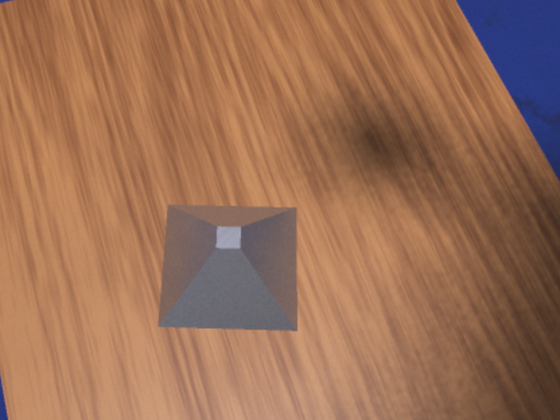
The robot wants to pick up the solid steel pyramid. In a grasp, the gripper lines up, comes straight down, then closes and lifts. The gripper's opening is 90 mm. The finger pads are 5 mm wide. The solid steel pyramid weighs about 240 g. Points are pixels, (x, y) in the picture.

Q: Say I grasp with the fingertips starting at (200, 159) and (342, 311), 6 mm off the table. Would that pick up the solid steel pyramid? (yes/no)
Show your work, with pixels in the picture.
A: Way in: clear.
The fingers overlap it by 10 mm from their tips.
They meet a corner or a slope.
That's too steep for friction to hold.
Answer: no
